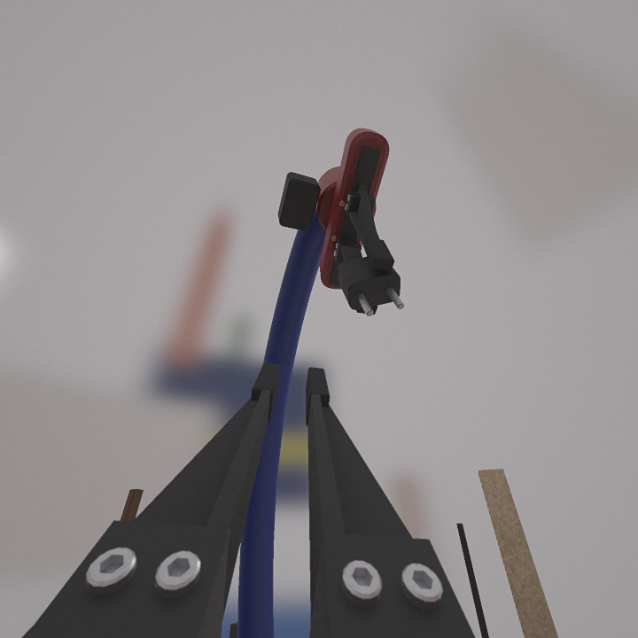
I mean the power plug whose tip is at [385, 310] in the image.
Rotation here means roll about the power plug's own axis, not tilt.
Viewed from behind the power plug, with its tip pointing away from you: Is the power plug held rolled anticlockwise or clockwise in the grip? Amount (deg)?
18.9° clockwise
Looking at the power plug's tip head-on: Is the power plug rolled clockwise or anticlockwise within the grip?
anticlockwise
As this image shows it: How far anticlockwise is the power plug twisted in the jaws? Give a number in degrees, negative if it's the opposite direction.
18.9
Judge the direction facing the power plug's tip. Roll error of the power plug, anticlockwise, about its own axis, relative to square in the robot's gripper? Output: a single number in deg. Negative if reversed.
18.9
